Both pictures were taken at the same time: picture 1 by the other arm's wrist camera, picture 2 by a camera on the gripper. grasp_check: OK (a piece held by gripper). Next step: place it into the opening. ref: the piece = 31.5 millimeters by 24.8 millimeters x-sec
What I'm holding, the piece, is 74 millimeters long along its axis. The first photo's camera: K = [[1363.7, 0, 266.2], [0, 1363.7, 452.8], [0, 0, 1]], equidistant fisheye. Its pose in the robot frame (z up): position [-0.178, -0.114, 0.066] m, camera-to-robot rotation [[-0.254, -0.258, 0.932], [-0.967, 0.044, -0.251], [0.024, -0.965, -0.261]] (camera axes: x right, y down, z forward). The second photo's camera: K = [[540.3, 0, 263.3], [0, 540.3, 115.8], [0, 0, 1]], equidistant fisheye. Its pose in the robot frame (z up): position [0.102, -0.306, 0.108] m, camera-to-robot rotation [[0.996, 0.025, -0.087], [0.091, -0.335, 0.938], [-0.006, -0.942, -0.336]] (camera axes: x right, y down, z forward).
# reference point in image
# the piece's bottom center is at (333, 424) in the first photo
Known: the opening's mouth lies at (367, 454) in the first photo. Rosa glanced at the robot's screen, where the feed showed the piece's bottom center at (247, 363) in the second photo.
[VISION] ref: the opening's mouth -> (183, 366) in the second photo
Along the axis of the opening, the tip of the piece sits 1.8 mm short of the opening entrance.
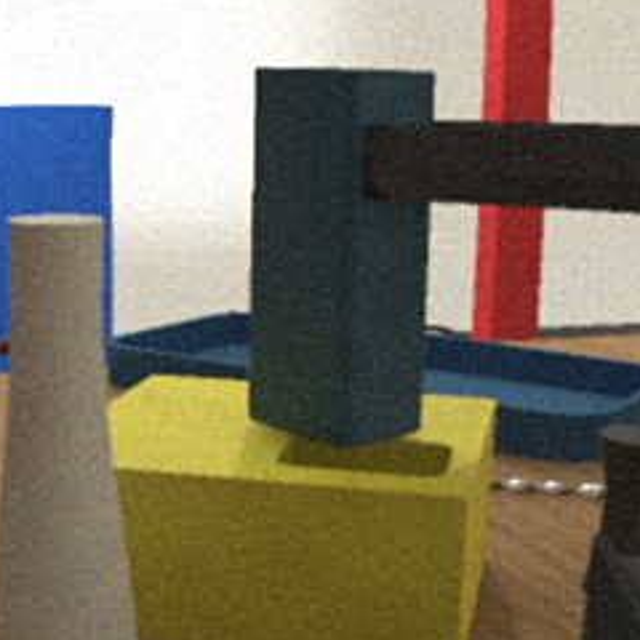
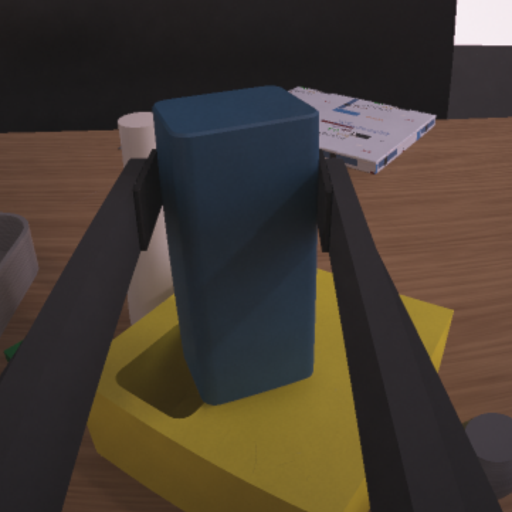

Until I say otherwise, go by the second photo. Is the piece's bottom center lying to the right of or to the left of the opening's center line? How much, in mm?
Right, 17.8 mm
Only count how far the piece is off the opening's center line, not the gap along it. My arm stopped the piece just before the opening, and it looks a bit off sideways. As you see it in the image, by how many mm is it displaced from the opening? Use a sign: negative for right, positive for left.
-17.8 mm
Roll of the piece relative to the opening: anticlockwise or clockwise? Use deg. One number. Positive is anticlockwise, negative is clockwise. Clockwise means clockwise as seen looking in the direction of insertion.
-35
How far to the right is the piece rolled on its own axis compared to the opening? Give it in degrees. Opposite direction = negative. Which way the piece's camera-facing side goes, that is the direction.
-35
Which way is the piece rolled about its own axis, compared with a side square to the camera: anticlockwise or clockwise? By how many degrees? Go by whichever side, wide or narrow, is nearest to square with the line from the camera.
Anticlockwise, 18°
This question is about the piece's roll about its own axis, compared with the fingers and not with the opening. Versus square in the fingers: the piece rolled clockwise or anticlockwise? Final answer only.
Anticlockwise
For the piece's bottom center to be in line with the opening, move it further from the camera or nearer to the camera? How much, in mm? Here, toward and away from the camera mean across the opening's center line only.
Further, 2.5 mm
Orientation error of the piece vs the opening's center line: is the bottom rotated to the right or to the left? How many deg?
Right, 1°
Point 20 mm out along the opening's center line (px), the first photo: (371, 355)
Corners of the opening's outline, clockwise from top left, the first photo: (298, 432), (456, 444), (443, 479), (271, 464)
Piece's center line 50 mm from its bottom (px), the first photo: (340, 186)
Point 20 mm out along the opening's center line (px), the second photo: (176, 313)
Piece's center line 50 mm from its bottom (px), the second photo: (237, 207)
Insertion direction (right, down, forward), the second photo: [0.01, 0.94, 0.34]
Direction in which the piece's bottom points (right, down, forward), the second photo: [0.03, 0.95, 0.32]
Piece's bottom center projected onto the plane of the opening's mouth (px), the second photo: (247, 368)
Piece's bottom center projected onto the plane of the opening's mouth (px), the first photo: (333, 432)
